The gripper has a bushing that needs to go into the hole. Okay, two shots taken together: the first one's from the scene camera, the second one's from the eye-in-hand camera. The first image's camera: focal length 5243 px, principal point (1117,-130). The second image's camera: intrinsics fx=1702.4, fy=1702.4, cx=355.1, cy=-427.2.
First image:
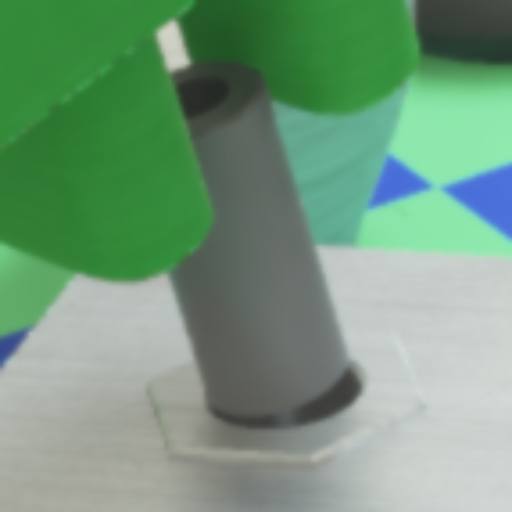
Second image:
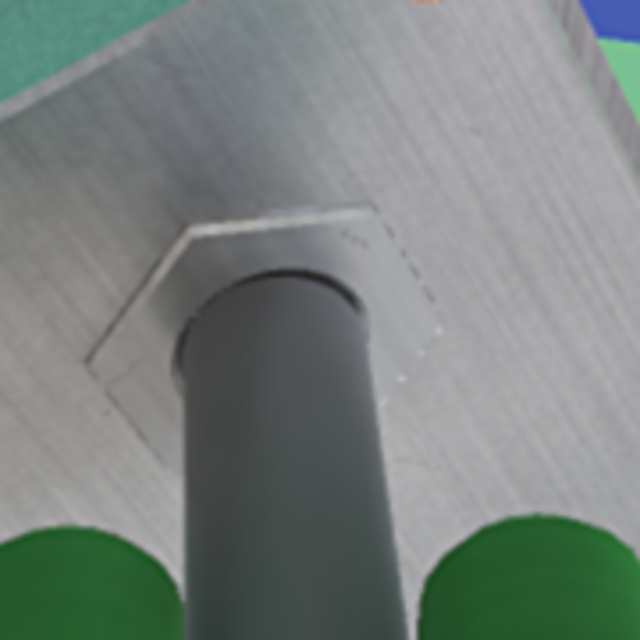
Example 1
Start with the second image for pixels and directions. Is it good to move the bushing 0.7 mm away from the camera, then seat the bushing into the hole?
Not yet. Tilt the bushing's back end 8° right and 6° away from the camera, pivoting on its tip. Then make that move, and slide it straight in.
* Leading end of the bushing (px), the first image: (277,373)
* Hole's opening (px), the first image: (285,388)
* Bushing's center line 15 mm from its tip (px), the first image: (227,215)
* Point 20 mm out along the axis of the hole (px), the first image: (258,163)
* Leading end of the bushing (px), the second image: (275,354)
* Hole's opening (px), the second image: (271,349)
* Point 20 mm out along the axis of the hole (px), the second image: (347,639)
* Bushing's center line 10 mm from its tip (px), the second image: (285,482)
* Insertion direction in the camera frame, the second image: [-0.24, -0.36, 0.90]
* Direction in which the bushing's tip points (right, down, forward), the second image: [-0.10, -0.30, 0.95]
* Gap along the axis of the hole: 1.1 mm
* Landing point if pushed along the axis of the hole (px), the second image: (272,340)
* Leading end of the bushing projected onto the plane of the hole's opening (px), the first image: (279,385)
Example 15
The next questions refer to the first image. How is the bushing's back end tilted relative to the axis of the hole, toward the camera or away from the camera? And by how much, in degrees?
Toward, 3°
